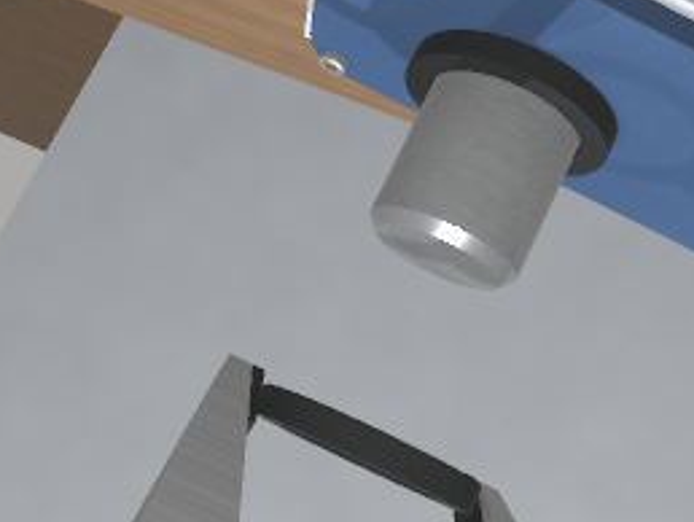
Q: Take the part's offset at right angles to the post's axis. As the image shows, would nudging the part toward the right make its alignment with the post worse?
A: Yes
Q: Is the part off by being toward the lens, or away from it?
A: Toward the lens, 4.4 mm.
